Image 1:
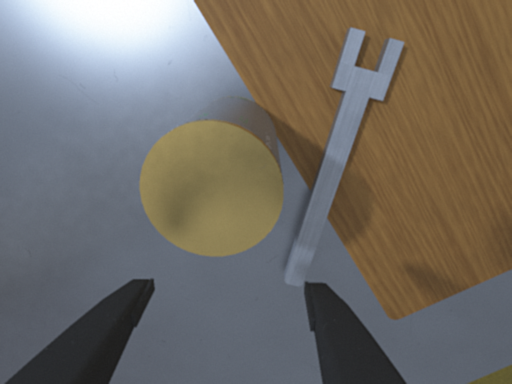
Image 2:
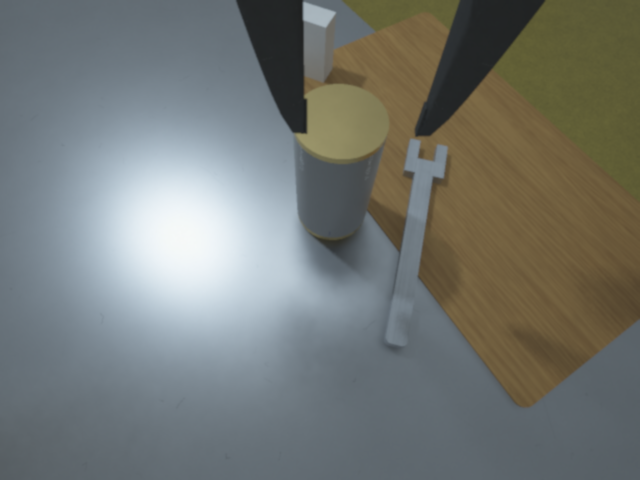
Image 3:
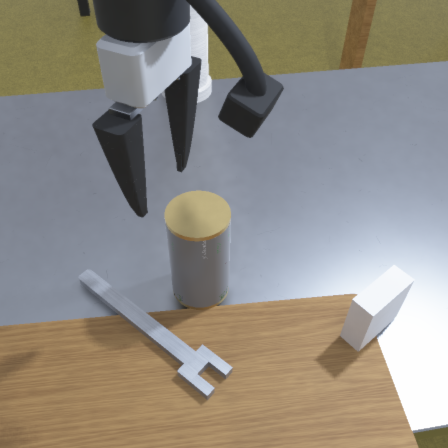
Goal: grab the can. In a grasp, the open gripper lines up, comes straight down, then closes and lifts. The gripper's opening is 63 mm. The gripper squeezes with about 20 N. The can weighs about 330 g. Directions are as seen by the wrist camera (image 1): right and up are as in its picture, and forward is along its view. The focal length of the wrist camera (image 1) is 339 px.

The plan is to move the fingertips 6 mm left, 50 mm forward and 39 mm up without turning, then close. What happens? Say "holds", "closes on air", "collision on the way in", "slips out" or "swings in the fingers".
collision on the way in
